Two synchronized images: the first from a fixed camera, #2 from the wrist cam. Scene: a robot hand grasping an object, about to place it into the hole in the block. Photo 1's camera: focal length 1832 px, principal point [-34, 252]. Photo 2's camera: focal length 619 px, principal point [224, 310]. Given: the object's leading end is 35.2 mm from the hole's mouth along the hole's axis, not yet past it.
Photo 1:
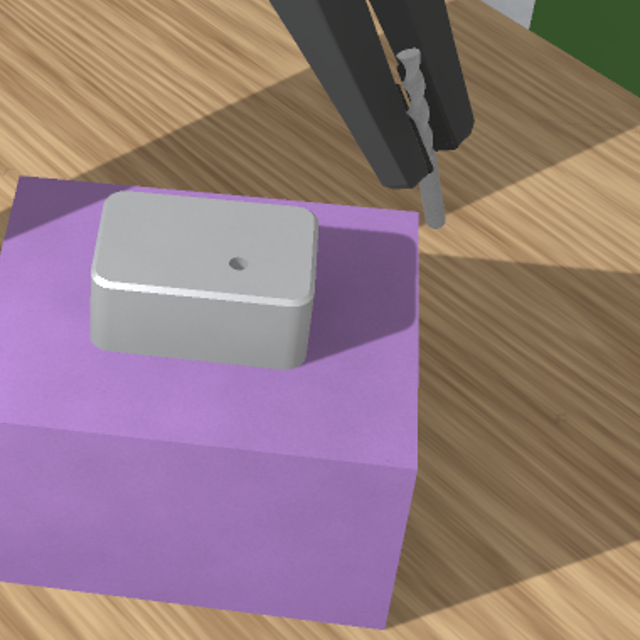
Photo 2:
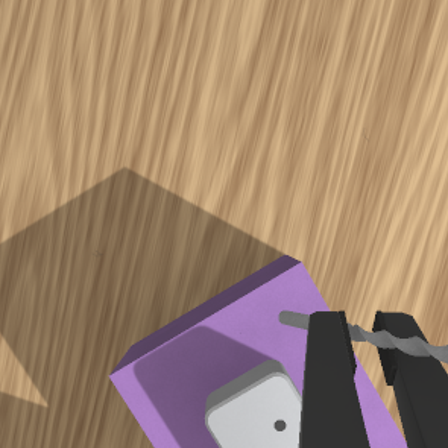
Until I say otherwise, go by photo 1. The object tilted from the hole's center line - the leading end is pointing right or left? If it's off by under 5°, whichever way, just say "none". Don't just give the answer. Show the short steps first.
Leading end at [435, 220]
50 mm back along its center line: [415, 95]
If it were straight, that would be at [474, 14]
The difference has a component of 51.1 px left
At about 5.82 px/mm, that's 51.1 / 5.82 = 8.8 mm
Its tail end leans asin(8.8 / 50) = 10° that way, so its leading end points right
Answer: right
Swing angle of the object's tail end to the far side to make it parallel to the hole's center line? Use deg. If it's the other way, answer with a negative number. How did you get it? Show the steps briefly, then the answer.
If it were straight, the object would be seen about 49° from end-on
It's seen about 26° from end-on
Its tail end leans 49 - 26 = 23° to the near side, so its leading end points to the far side
Answer: 23
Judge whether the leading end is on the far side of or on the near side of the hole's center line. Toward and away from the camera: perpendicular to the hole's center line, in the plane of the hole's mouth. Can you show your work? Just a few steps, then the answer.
Photo 1: leading end at [435, 220], hole at [238, 263]
Photo 2: leading end at [283, 317], hole at [280, 425]
Let g be the gap along the axis, d the offset away from photo 1's camera, and s the offset to the right in photo 1
s ≈ 38.9 mm
In photo 1 it looks 12.0 mm out along the axis: 0.73 g + 0.69 d - 0.04 s = 12.0
In photo 2 it looks 9.2 mm across the axis (right is positive): -0.98 d - 0.2 s = 9.2
Solving: g = 34.9 mm, d = -17.3 mm
Answer: near side
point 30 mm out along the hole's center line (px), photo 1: [248, 160]
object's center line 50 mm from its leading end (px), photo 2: [411, 345]
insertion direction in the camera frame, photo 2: [0.00, -0.14, 0.99]
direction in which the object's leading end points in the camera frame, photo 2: [-0.42, -0.10, 0.90]
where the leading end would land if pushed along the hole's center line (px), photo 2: [273, 301]
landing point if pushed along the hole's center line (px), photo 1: [412, 343]
